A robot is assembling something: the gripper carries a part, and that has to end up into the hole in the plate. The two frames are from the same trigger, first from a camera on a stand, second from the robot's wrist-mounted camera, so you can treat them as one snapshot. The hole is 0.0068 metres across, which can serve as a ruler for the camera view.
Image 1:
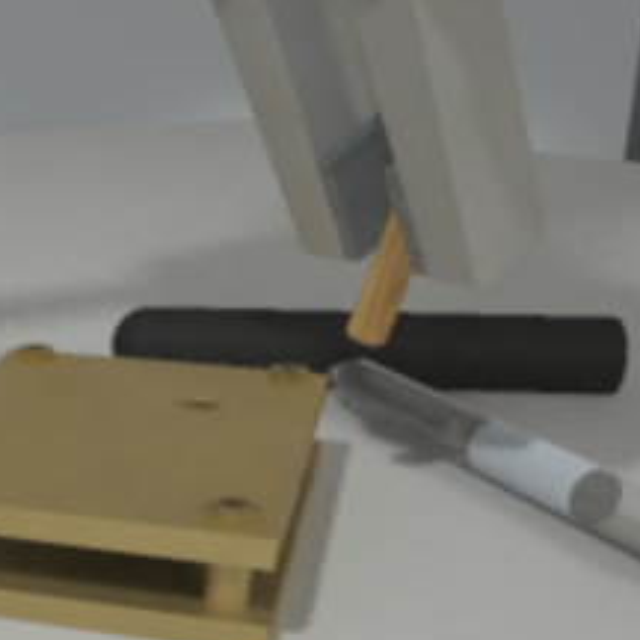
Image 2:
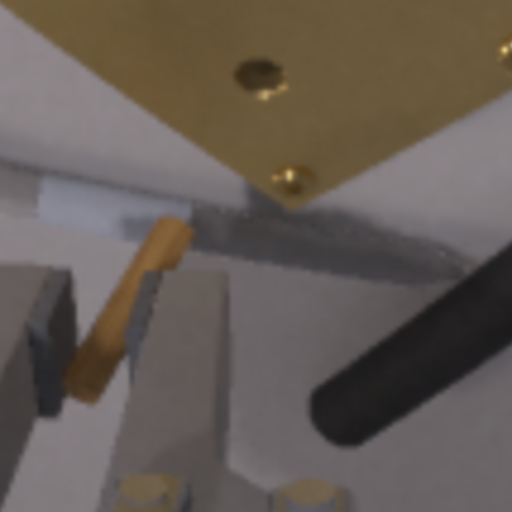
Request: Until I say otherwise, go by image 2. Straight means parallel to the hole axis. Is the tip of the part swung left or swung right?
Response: It's swung right.

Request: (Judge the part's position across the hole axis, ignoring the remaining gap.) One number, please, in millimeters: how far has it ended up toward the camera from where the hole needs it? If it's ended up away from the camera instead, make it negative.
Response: -21.0 mm

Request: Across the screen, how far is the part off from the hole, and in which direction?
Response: 9.7 mm to the left

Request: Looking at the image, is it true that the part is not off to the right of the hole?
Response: Yes
